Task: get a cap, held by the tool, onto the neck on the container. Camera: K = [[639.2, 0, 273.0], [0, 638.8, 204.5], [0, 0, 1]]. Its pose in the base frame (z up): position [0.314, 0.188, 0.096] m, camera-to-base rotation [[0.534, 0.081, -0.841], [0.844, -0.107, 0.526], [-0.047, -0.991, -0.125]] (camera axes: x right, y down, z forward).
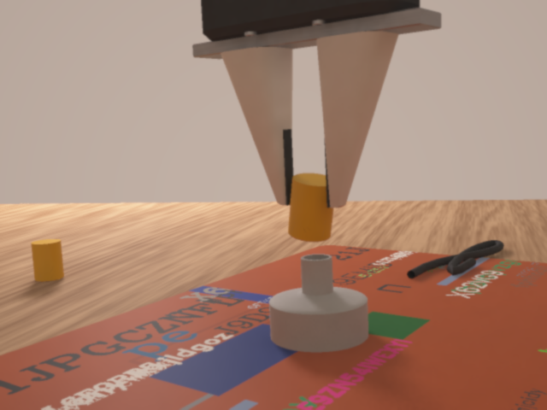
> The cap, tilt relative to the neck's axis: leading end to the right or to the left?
left
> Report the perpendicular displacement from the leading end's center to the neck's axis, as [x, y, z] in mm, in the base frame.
[-1.7, 4.5, 0.0]
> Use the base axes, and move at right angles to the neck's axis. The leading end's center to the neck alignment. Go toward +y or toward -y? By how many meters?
0.0045 m +y
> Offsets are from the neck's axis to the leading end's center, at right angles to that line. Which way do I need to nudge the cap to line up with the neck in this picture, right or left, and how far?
Right, 2.7 mm
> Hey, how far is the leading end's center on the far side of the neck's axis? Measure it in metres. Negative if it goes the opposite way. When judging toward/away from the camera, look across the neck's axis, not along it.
-0.0040
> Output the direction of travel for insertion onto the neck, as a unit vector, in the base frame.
[0.00, 0.00, -1.00]
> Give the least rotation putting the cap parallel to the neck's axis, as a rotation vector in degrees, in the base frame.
[0, -14, 0]
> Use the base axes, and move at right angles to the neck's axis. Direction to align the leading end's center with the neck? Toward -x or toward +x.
-x
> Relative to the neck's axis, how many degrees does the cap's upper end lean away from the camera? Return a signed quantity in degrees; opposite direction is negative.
-11.5
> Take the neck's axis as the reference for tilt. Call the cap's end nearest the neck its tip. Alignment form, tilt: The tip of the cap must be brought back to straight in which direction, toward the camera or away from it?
The tip must be brought back 11.5° toward the camera.
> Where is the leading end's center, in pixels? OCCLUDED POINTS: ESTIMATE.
(309, 234)
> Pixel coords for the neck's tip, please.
(316, 257)
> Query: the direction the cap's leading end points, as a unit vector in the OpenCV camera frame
[-0.08, 0.94, 0.33]
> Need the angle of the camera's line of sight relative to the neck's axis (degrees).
78.0
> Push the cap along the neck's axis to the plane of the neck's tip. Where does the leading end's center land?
(310, 259)
